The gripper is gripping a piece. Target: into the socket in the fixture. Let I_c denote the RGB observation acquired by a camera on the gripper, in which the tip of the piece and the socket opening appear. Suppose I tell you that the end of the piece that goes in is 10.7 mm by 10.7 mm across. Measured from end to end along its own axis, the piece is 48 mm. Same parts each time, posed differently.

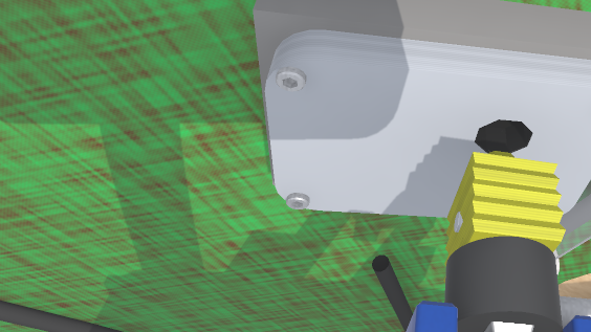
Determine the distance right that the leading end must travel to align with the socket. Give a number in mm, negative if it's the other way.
+1.9
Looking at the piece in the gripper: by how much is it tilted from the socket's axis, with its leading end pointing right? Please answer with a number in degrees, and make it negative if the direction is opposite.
+3
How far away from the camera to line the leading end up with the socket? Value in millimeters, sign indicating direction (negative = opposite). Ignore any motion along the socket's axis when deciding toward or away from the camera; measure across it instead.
0.0
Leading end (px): [497, 162]
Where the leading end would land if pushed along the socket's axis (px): [495, 138]
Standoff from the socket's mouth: 6.7 mm

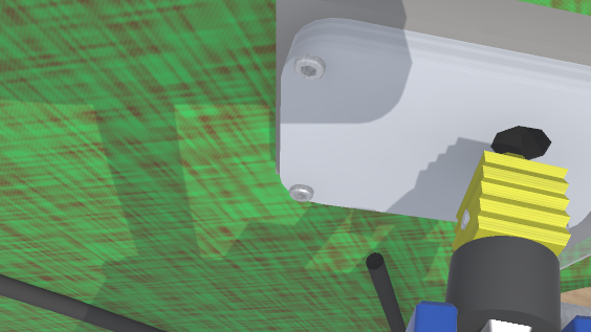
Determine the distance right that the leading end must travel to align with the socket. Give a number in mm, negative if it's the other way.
+2.7
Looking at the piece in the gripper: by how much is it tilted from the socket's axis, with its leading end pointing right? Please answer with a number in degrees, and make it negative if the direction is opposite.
+5
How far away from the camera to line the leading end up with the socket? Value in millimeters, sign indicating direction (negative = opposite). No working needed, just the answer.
-2.8
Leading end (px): [509, 164]
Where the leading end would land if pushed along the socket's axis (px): [509, 152]
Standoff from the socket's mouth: 3.4 mm

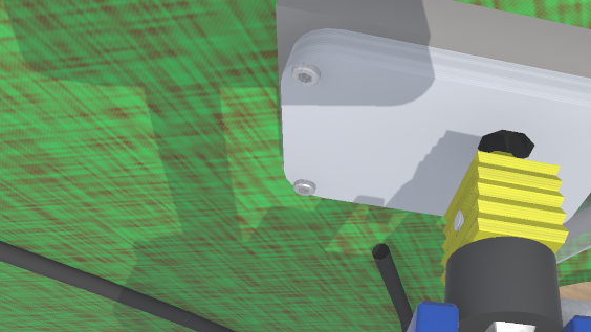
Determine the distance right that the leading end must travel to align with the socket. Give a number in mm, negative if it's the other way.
+1.9
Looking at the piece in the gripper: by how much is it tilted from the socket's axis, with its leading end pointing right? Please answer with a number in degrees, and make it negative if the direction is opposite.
-2
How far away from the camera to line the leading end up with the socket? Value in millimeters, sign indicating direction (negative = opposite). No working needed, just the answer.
+4.3
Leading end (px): [497, 162]
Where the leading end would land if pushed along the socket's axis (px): [498, 136]
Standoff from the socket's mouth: 7.3 mm

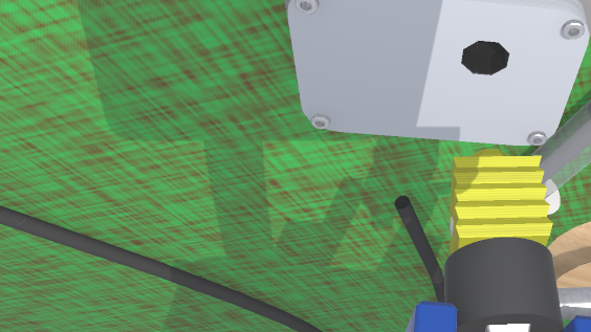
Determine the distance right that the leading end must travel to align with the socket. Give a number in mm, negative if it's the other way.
-0.6
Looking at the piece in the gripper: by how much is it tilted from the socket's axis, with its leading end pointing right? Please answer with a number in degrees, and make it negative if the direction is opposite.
-3
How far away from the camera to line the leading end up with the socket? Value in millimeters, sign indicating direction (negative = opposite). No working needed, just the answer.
+4.1
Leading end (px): [489, 160]
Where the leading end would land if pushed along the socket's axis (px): [487, 47]
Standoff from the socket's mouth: 36.7 mm

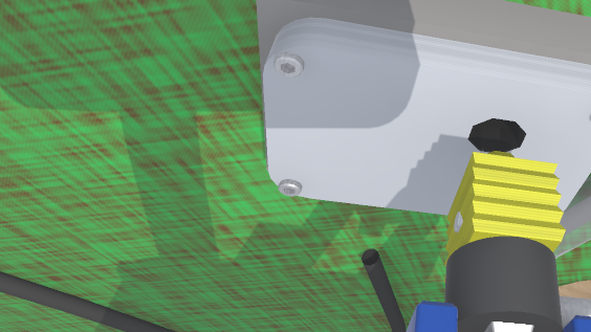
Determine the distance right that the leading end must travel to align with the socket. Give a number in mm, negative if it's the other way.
0.0
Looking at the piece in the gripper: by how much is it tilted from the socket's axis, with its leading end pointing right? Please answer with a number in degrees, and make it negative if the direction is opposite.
0
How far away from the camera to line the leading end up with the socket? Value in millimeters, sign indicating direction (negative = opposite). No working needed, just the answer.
0.0
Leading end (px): [497, 162]
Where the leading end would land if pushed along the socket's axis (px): [497, 136]
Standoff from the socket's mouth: 7.2 mm

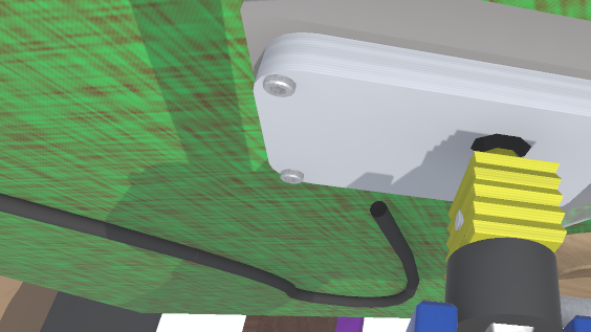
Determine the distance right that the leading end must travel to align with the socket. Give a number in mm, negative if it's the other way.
+0.2
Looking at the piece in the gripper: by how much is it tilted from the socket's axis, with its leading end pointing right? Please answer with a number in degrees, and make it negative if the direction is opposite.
-2
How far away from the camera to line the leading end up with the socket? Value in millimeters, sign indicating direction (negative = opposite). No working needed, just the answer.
-0.6
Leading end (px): [499, 159]
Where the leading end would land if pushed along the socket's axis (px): [499, 148]
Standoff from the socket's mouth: 2.6 mm
